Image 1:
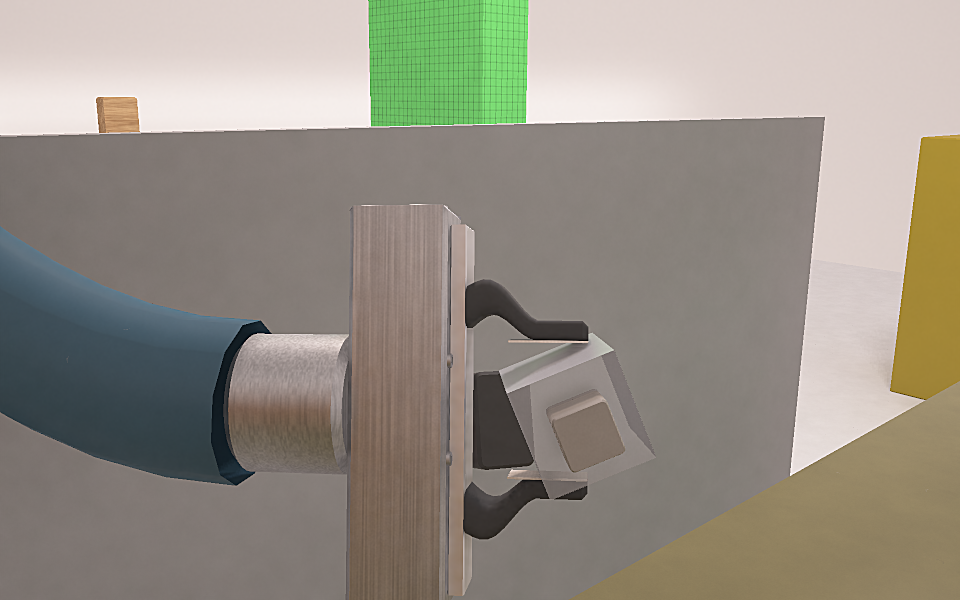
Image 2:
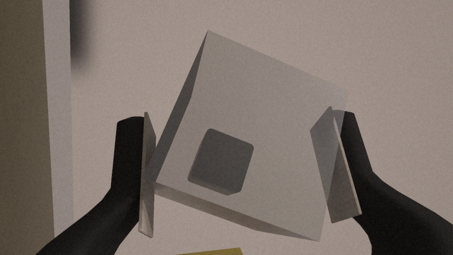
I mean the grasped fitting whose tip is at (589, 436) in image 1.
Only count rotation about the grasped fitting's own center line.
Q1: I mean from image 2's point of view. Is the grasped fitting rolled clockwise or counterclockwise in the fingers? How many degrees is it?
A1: clockwise, 23°
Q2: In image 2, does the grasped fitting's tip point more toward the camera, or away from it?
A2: away
